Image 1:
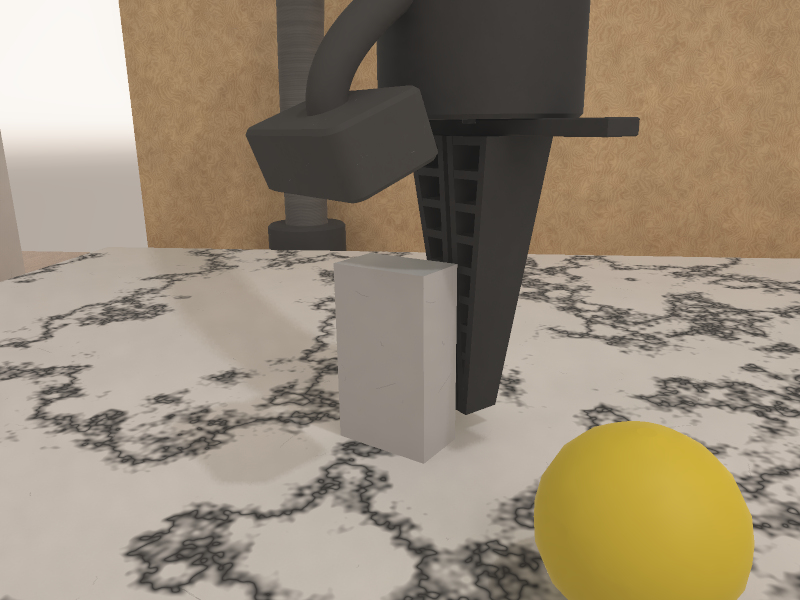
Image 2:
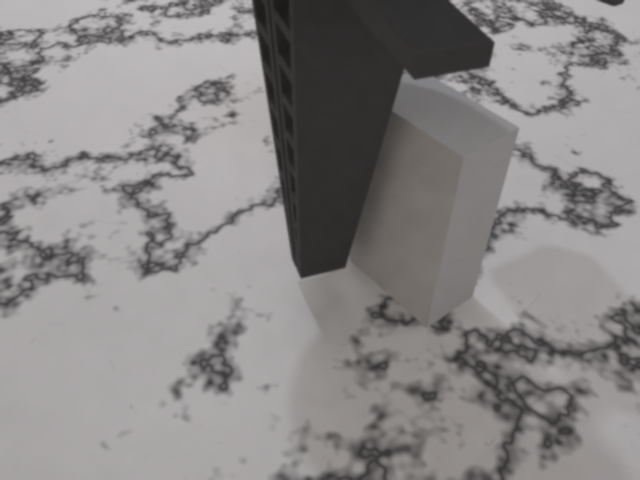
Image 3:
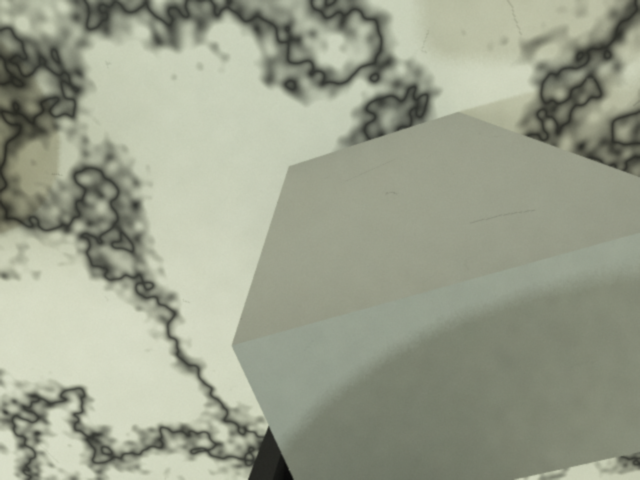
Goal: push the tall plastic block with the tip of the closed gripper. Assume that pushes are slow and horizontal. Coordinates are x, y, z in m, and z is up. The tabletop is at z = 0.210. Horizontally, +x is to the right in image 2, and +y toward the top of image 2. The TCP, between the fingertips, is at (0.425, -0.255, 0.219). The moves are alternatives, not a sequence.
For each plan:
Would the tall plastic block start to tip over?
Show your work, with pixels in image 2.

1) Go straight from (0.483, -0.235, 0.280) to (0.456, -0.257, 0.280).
Center of mass: (422, 203)
Path: (496, 97) to (422, 133)
The push is 0.070 m up, and the edge of the base is 0.012 m past the center of mass.
Tipping takes table friction over about 0.2, and most tables have more.
Answer: Yes.

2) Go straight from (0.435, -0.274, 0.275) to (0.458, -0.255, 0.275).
Center of mass: (422, 203)
Path: (359, 178) to (427, 144)
The push is 0.065 m up, and the edge of the base is 0.012 m past the center of mass.
Tipping takes table friction over about 0.2, and most tables have more.
Answer: Yes.
